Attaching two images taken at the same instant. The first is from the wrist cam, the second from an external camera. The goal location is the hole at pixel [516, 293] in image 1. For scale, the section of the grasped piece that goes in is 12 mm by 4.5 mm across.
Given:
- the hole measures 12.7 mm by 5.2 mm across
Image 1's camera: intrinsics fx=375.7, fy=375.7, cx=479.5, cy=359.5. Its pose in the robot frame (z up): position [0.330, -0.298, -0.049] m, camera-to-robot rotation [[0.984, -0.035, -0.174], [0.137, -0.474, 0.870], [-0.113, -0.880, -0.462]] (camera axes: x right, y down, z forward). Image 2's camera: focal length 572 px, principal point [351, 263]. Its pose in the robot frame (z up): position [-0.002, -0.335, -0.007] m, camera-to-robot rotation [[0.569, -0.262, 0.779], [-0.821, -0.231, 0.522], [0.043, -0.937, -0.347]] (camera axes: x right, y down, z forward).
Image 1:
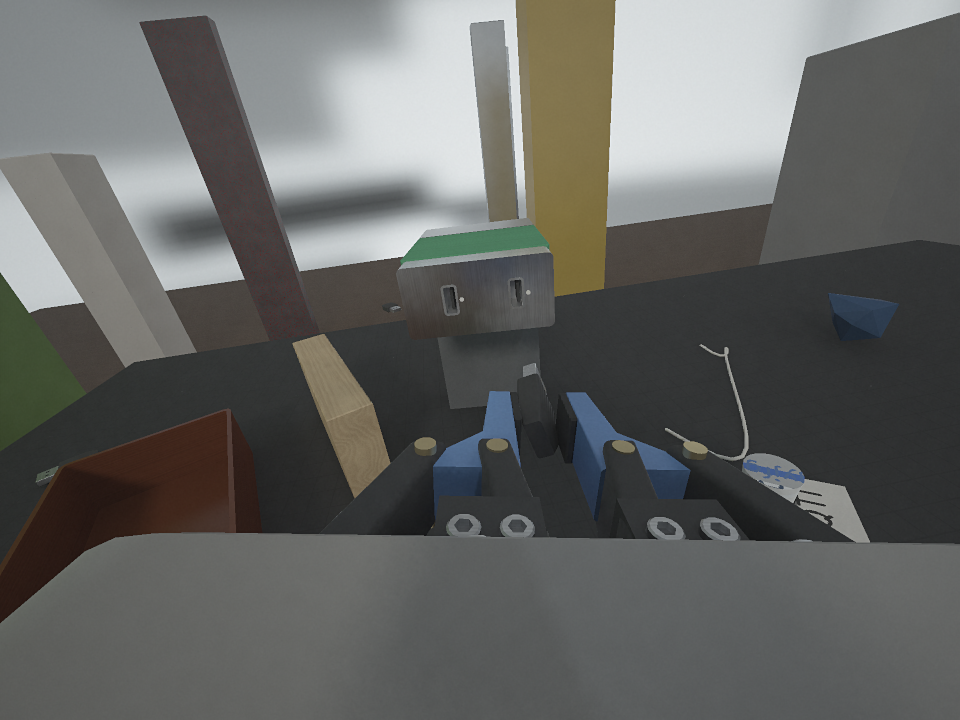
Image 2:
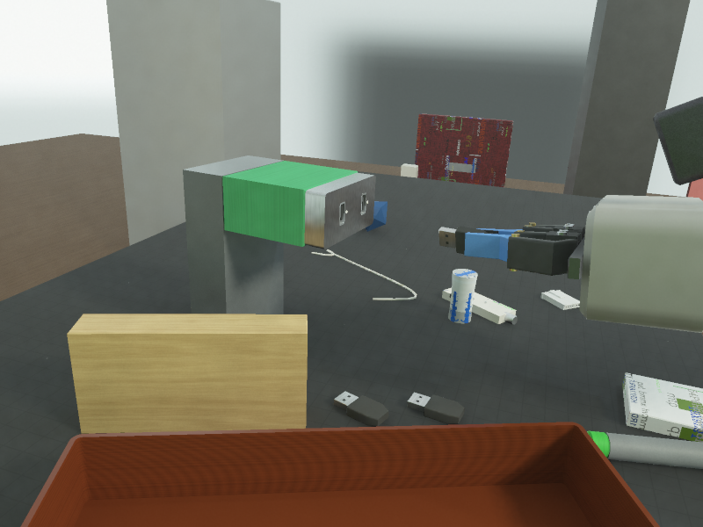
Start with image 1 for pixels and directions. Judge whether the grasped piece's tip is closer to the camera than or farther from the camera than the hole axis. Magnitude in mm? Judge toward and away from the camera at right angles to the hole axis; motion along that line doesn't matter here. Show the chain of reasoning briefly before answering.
Image 1: tip at [534, 378], hole at [516, 293]
Image 2: tip at [440, 236], hole at [363, 203]
Let g be the gap along the axis, d the offset away from image 1's camera, and s the offset to the right in image 1
s ≈ -1.0 mm
In image 1 it looks 30.0 mm out along the axis: 0.32 g + 0.95 d + 0.01 s = 30.0
In image 2 it looks 52.6 mm out along the axis: 0.91 g + 0.18 d + 0.38 s = 52.6
Solving: g = 55.7 mm, d = 12.8 mm
=> farther, 12.8 mm

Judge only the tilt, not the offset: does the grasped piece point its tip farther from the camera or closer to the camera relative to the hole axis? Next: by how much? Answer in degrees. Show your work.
If it were straight, the grasped piece would be seen about 31° from end-on
It's seen about 29° from end-on
Its tail end leans 31 - 29 = 2° closer to the camera, so its tip points farther from the camera
=> farther, 2°

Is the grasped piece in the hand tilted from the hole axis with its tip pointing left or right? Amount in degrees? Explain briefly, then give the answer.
Tip at [534, 378]
30 mm back along its center line: [538, 431]
If it were straight, that would be at [547, 433]
The difference has a component of 8.4 px left
At about 3.62 px/mm, that's 8.4 / 3.62 = 2.3 mm
Its tail end leans asin(2.3 / 30) = 4° that way, so its tip points right
=> right, 4°

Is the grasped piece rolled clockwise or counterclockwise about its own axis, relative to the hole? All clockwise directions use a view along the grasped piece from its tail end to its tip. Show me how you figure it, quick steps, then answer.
Across its tip, its midline runs from [528, 380] to [540, 376]
Matched to the hole, that would run from [528, 379] to [541, 378]
So it's rolled about 17° counterclockwise
=> counterclockwise

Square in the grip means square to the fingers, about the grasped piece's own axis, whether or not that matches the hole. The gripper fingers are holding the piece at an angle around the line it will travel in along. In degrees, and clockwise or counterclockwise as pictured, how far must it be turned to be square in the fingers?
24 degrees, clockwise
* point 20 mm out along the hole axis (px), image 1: [520, 308]
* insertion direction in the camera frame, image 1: [0.01, -0.47, 0.89]
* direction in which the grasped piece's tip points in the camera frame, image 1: [0.09, -0.45, 0.89]
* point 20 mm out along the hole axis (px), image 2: [390, 208]
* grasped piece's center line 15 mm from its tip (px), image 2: [462, 240]
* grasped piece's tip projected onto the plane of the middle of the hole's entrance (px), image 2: [363, 222]
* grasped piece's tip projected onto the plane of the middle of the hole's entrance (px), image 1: [520, 319]

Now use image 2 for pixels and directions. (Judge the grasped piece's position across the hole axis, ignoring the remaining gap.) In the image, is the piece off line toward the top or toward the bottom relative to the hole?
Toward the bottom

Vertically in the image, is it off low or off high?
Low
